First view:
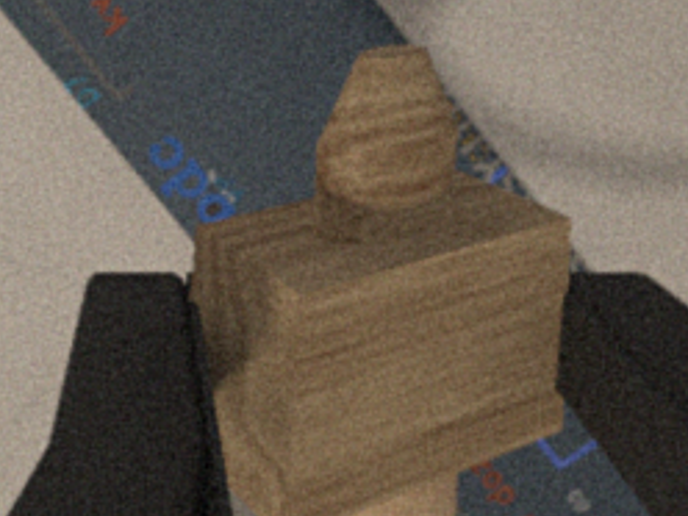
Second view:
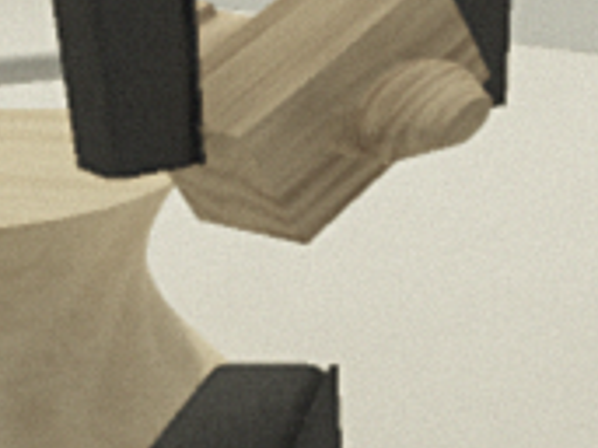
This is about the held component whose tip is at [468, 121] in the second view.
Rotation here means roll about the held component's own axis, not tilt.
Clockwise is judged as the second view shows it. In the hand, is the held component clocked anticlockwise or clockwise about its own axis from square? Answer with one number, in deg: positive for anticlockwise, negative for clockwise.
29
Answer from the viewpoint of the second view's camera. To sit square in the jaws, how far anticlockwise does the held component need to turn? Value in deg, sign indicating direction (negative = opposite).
-29
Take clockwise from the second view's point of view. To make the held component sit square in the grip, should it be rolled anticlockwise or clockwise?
Clockwise
